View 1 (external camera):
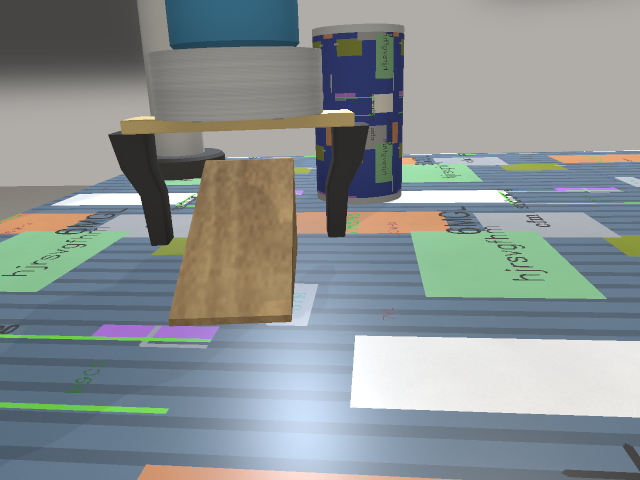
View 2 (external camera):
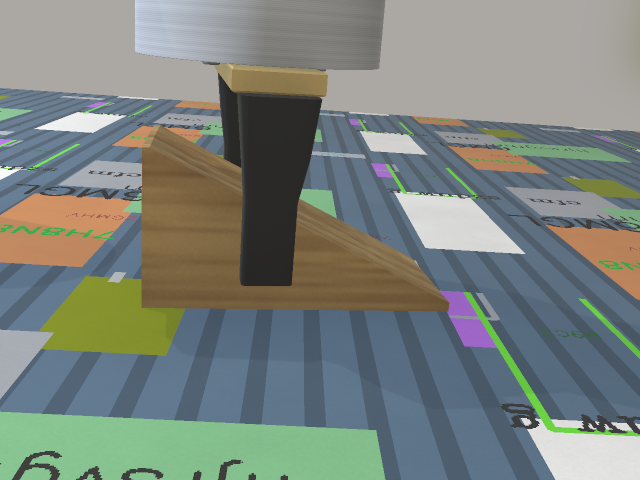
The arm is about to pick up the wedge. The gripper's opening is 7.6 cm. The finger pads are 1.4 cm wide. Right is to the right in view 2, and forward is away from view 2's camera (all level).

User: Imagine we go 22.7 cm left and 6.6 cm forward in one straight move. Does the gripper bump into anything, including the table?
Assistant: Yes
